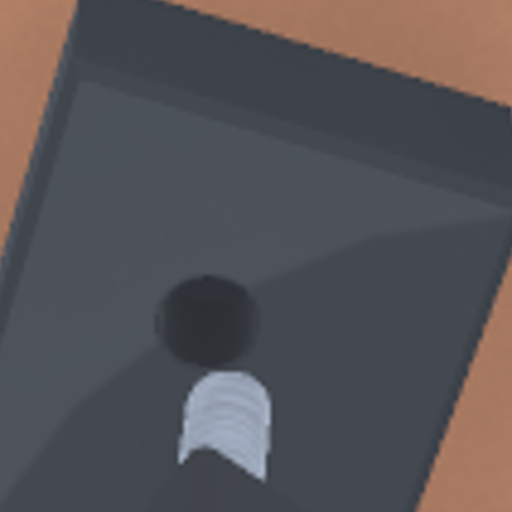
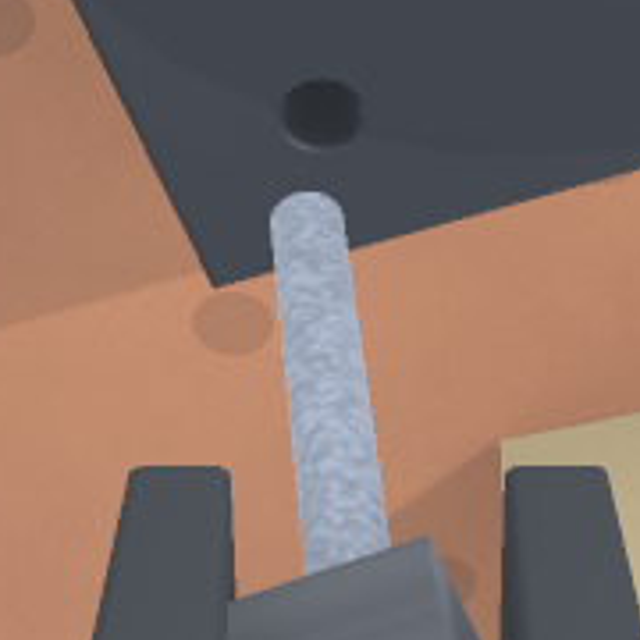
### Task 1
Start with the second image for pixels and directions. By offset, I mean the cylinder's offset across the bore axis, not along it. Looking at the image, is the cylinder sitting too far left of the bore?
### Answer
Yes

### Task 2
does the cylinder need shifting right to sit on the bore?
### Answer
yes

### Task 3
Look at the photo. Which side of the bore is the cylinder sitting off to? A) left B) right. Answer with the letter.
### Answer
A

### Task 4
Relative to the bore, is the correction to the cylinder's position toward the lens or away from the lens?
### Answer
Away from the lens

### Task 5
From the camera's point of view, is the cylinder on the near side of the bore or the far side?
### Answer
The near side.

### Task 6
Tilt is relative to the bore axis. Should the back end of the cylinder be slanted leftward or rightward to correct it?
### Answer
It should be slanted leftward.
